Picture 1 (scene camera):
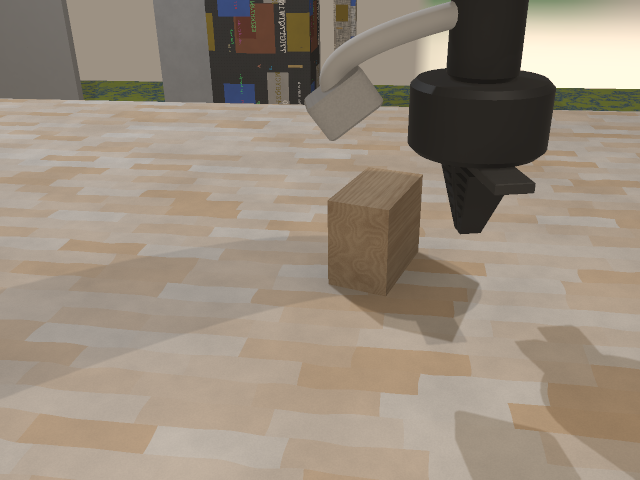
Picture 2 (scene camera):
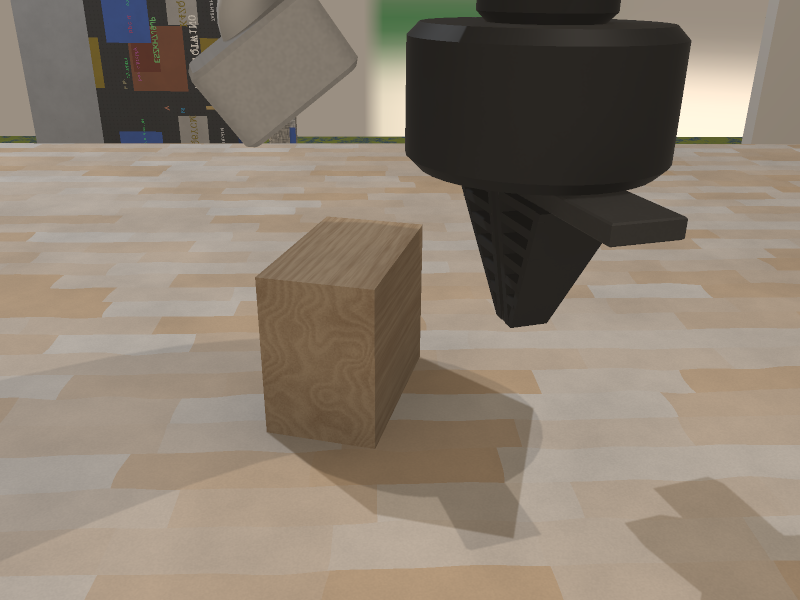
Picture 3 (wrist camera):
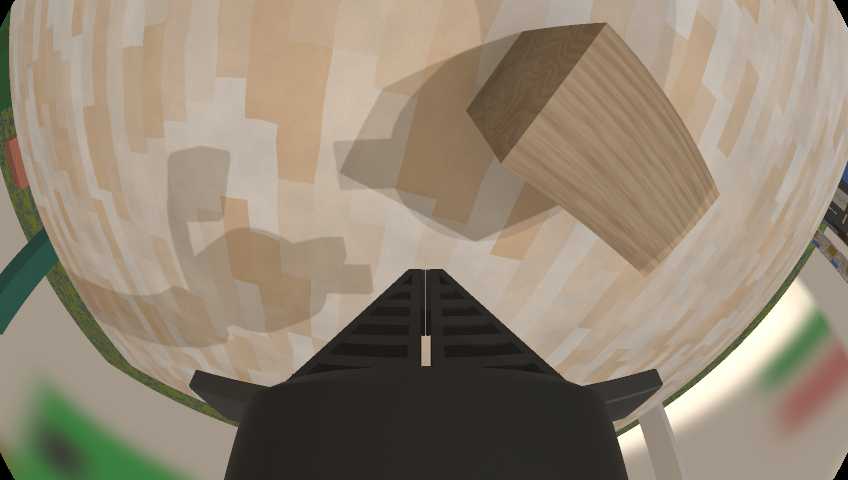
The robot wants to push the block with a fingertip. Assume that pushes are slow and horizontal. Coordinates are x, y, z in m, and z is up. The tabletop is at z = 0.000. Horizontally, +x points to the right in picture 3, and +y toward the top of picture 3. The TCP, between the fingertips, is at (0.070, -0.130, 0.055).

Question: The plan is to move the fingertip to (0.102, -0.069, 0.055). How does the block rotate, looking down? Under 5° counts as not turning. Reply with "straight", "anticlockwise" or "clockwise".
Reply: clockwise

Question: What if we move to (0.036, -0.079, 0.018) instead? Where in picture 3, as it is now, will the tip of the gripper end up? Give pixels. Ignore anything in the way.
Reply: (334, 109)

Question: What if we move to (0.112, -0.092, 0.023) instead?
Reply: (534, 148)
